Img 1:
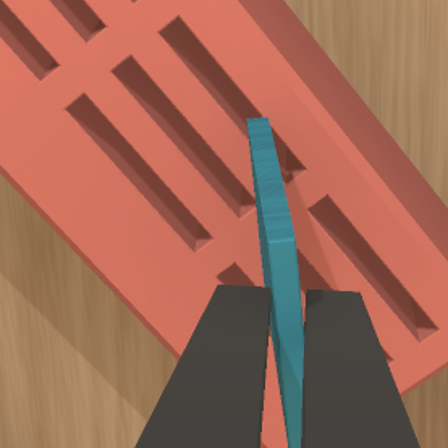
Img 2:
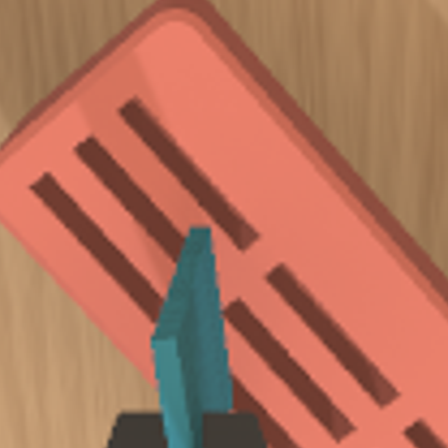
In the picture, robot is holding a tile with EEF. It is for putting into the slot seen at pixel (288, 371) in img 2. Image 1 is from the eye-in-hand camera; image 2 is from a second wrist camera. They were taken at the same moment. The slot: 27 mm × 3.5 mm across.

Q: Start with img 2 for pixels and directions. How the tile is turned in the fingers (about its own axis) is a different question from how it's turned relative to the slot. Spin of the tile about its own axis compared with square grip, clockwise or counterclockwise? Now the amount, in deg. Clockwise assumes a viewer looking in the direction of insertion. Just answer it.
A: counterclockwise, 8 degrees

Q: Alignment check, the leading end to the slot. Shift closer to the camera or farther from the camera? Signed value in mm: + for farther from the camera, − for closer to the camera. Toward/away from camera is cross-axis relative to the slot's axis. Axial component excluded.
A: +10.1

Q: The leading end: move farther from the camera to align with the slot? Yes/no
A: yes

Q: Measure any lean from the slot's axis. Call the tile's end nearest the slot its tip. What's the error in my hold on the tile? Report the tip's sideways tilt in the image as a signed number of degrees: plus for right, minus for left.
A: 5°

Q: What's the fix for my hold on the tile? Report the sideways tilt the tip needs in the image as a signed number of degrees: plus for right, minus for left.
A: -5°

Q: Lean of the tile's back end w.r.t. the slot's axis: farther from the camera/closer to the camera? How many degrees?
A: farther, 1 degree

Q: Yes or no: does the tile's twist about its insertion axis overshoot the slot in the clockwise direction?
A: Yes

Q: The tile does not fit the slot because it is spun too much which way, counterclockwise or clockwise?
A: clockwise
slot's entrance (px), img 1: (186, 140)
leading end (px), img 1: (266, 208)
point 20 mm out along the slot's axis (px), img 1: (175, 192)
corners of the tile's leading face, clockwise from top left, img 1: (246, 118), (268, 116), (285, 293), (265, 295)
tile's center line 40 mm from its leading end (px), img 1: (289, 337)
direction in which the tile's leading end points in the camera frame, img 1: [-0.08, -0.43, 0.90]
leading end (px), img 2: (212, 312)
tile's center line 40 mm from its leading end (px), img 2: (183, 435)
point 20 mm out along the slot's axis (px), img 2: (297, 429)
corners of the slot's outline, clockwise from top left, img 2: (220, 312), (238, 297), (356, 428), (338, 442)
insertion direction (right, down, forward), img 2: [0.02, -0.24, 0.97]
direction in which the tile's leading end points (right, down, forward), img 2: [0.10, -0.26, 0.96]
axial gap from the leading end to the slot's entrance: 0.8 mm
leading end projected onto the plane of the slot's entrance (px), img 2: (212, 311)
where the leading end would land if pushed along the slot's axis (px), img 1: (266, 206)

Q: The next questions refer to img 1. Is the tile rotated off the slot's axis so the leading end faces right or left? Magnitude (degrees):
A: left, 4 degrees

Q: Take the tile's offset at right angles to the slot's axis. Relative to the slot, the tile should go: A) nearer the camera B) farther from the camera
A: A
